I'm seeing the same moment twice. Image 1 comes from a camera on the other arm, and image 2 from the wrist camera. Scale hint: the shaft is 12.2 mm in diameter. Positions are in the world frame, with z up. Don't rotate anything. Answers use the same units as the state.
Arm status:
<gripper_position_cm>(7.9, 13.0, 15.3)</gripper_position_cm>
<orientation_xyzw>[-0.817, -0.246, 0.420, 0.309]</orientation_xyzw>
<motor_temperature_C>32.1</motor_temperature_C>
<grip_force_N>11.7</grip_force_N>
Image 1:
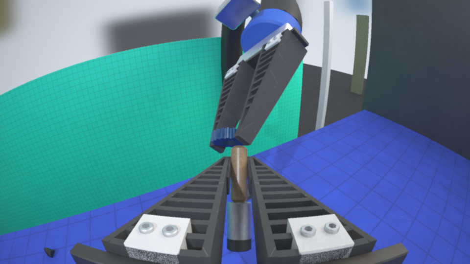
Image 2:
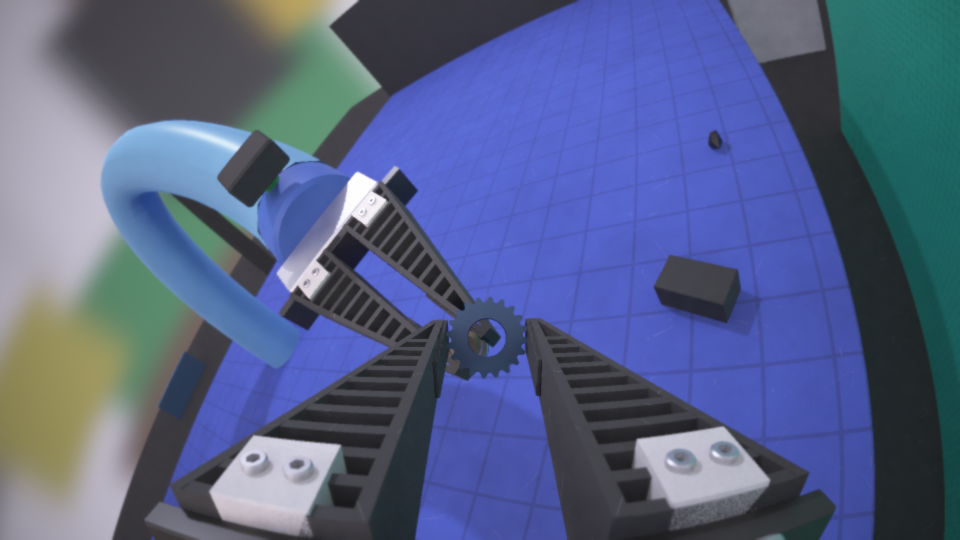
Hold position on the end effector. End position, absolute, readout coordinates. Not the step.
(7.9, 13.0, 15.3)
